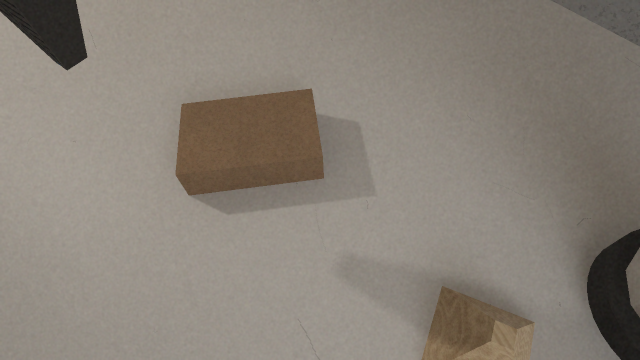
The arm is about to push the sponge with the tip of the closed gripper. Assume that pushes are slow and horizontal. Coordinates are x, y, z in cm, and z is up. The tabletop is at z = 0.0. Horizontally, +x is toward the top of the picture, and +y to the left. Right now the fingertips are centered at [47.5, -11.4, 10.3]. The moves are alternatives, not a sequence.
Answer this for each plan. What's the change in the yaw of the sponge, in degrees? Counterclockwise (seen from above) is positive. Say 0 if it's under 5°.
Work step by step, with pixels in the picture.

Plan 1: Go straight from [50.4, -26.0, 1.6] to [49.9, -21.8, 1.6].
Center of mass: [251, 140]
Path: [360, 124] to [301, 131]
The line of the push goes through the center of mass.
That leaves almost no lever to turn it.
Answer: 0

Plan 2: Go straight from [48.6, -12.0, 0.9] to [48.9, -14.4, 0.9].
Center of mass: [251, 140]
Path: [163, 155] to [198, 150]
The line of the push goes through the center of mass.
That leaves almost no lever to turn it.
Answer: 0
